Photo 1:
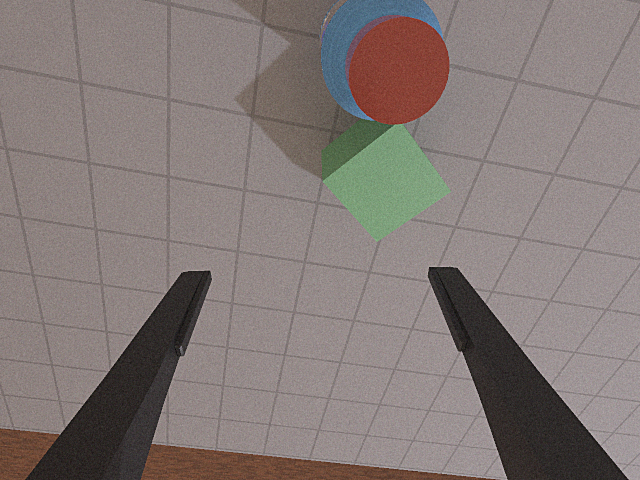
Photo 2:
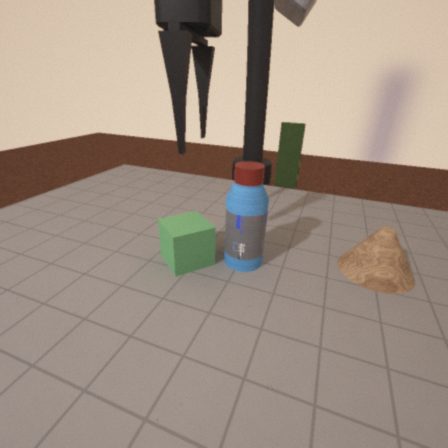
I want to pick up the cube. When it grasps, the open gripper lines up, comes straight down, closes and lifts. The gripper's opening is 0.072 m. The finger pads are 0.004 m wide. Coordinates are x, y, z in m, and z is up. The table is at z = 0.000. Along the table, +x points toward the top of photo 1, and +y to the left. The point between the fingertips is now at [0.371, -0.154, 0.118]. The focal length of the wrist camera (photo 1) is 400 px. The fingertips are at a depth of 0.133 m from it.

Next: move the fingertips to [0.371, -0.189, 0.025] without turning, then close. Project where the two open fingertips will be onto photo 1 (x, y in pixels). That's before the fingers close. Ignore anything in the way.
[315, 170] and [450, 168]

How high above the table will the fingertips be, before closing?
0.025 m

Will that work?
Yes

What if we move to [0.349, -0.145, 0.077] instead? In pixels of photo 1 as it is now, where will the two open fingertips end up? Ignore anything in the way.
[216, 260] and [377, 257]

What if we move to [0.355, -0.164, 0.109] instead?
[249, 293] and [441, 290]
